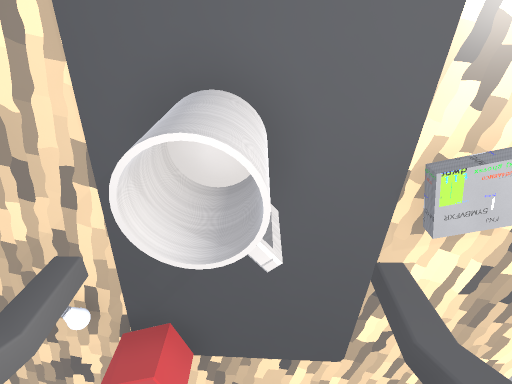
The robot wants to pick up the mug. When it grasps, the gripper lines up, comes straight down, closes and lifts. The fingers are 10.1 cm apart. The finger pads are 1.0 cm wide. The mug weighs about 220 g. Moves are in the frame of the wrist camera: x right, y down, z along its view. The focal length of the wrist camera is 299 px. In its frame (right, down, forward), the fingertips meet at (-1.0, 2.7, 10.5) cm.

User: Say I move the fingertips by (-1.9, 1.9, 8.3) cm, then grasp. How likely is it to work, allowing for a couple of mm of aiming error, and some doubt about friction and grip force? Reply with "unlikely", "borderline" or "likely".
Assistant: unlikely

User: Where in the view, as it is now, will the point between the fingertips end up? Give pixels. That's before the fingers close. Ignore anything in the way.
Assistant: (209, 265)

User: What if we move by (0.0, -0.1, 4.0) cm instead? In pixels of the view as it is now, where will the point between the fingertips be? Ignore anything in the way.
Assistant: (236, 246)

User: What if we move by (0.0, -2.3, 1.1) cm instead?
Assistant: (231, 204)
